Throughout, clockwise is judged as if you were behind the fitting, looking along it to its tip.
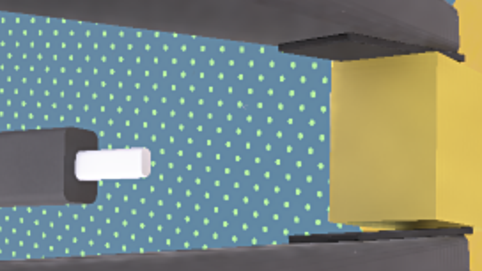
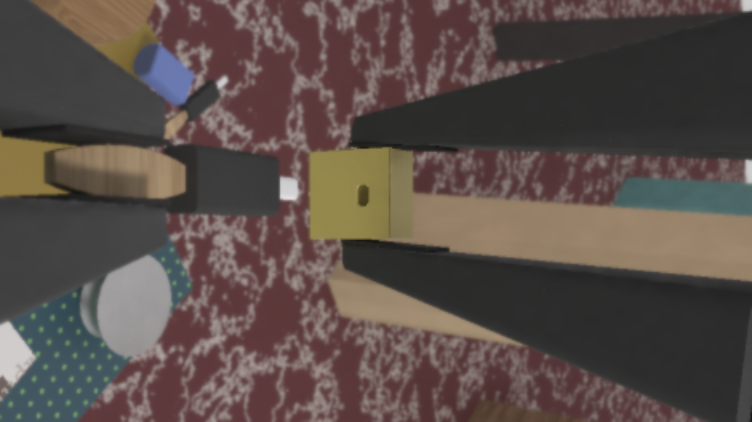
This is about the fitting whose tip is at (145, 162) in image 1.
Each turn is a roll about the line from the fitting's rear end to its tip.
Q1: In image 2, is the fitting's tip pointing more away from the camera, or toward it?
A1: away
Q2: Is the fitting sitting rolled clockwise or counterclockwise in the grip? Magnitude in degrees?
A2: 0.0°
